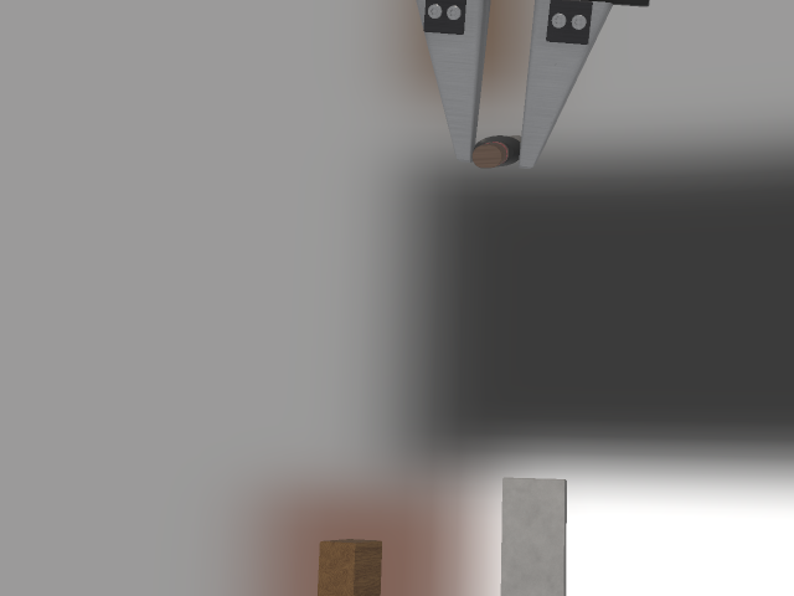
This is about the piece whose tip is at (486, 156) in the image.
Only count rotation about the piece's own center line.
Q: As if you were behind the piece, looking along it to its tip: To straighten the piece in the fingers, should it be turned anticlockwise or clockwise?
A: Anticlockwise
